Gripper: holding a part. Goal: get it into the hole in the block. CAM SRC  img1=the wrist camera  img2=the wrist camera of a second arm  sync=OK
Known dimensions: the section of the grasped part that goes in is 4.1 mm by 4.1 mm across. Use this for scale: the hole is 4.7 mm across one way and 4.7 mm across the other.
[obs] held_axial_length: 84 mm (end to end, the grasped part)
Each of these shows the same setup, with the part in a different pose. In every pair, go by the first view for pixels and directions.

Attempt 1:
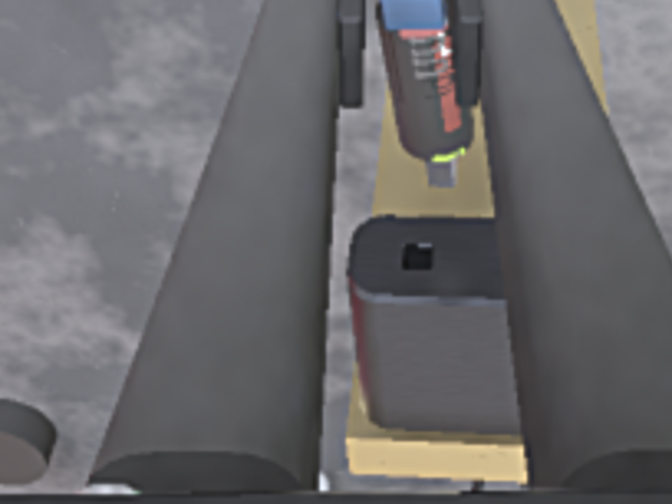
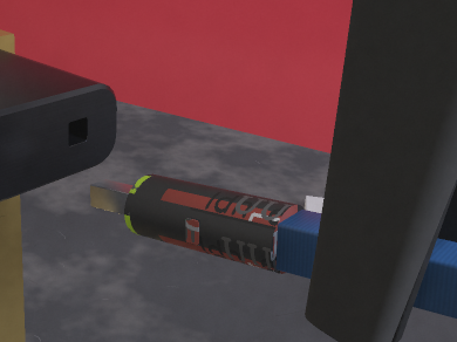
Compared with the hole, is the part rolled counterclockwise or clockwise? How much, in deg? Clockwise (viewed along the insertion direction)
clockwise, 3.3°
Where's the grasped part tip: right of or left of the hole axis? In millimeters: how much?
right, 5 mm
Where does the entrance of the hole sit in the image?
(417,256)

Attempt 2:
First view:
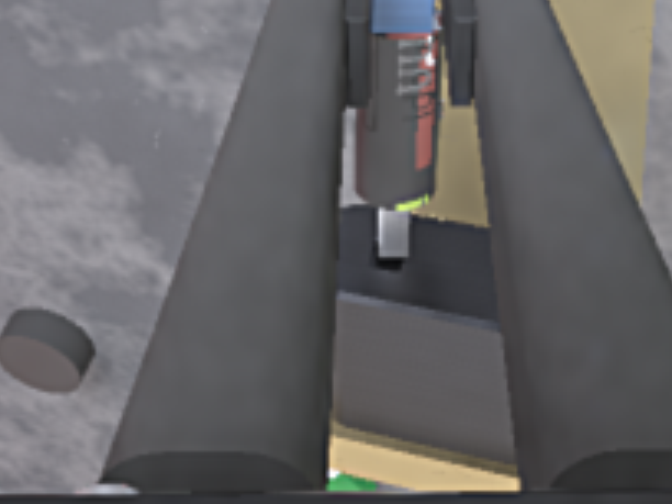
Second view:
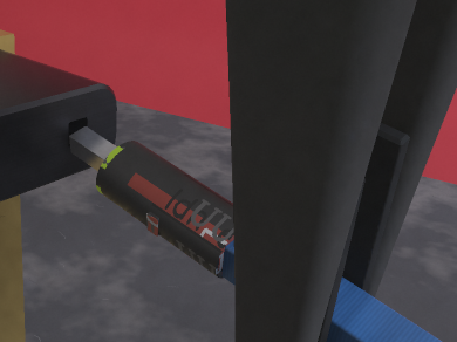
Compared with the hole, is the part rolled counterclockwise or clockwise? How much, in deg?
counterclockwise, 16.1°
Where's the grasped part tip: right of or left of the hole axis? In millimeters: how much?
right, 1 mm
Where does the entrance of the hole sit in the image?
(387,255)

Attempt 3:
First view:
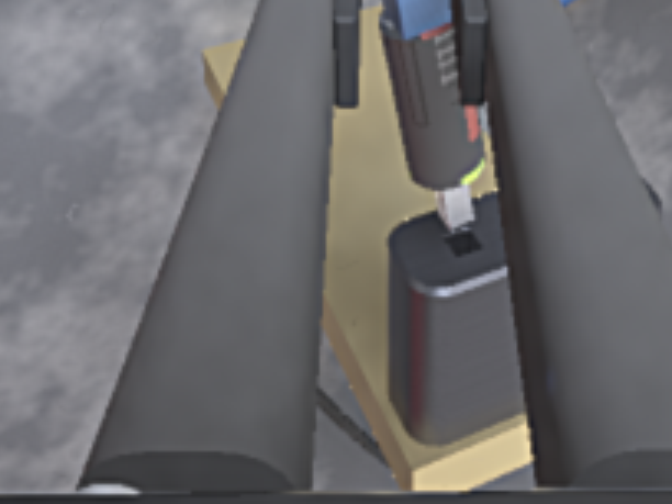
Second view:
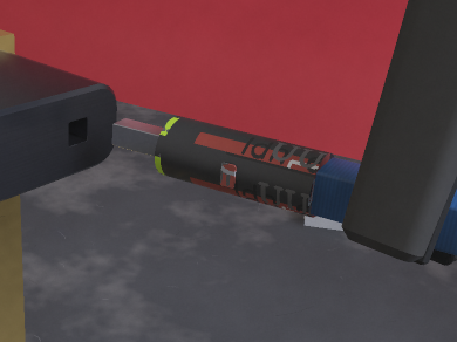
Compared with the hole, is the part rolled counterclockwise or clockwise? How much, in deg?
clockwise, 1.1°
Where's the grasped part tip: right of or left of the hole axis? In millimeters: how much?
left, 1 mm
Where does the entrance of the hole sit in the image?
(463,242)

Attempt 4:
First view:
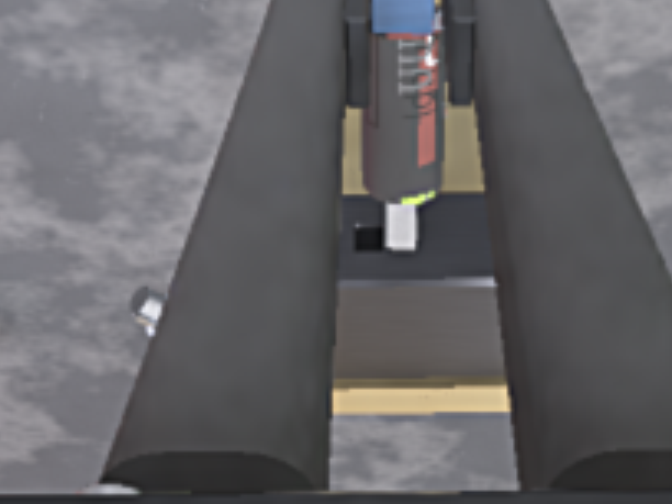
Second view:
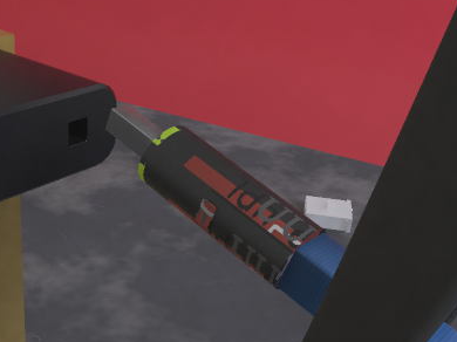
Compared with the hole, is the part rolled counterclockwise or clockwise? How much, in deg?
clockwise, 3.9°
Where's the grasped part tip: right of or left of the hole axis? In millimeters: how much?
right, 5 mm
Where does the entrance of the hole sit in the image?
(368,238)

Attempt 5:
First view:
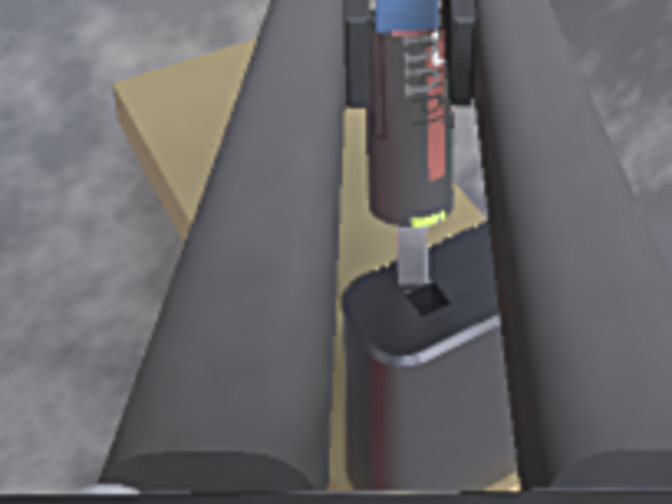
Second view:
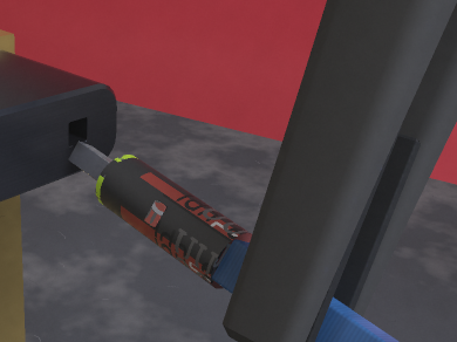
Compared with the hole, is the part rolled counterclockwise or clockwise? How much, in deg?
clockwise, 29.4°
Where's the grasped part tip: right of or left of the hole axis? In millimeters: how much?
left, 2 mm
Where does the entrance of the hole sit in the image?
(427,297)

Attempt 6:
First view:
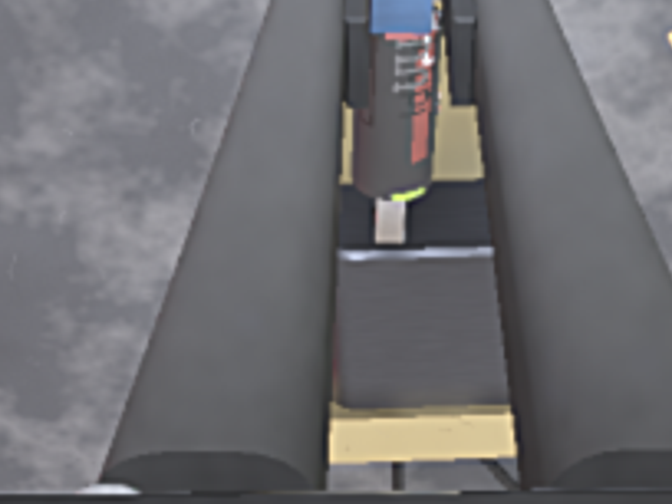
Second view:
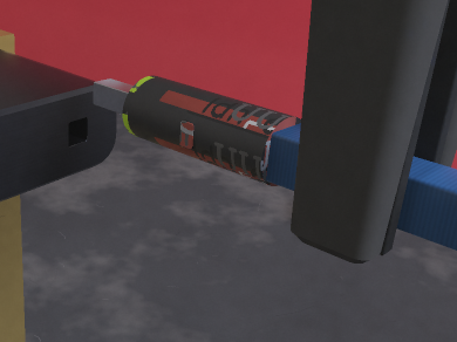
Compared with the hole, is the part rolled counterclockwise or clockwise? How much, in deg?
clockwise, 2.0°
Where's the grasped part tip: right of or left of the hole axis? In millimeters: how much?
0 mm
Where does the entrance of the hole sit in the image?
(388,216)
